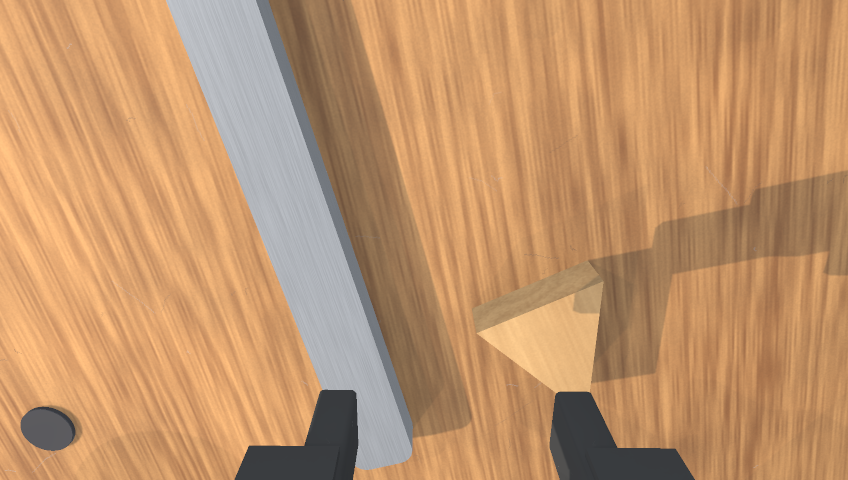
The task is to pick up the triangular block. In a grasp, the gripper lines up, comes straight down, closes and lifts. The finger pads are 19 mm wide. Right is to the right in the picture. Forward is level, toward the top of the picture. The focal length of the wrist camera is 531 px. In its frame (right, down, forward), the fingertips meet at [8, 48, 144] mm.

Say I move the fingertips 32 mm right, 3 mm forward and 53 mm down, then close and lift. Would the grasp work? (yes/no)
yes
